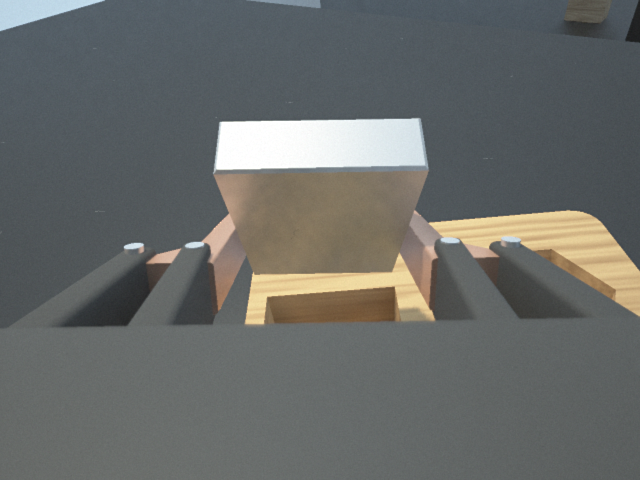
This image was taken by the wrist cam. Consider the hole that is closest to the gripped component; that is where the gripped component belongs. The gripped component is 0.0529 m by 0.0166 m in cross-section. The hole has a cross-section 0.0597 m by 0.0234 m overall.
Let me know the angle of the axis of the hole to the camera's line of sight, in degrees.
39 degrees

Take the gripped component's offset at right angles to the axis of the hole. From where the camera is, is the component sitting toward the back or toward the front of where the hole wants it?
back

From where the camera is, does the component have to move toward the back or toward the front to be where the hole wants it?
front

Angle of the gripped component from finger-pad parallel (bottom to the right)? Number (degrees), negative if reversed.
0

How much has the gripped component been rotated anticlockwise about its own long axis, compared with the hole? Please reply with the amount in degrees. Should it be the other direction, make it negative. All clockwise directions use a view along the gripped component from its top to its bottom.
-1

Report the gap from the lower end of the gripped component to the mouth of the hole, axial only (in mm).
33.7 mm

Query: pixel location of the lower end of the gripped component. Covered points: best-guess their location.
[322, 254]

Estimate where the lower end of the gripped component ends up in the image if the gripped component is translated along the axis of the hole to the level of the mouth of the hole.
[330, 308]

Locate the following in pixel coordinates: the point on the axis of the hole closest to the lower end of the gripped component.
[322, 257]

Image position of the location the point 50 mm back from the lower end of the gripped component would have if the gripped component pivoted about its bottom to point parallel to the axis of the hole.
[306, 142]

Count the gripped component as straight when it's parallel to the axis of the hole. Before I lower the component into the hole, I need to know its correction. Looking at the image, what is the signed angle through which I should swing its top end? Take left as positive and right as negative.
3°

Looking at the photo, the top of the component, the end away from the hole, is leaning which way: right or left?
right

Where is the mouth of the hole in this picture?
[330, 311]

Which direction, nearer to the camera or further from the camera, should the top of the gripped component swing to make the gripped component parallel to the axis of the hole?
Further

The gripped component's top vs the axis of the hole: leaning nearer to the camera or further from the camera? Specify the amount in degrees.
Nearer, 22 degrees
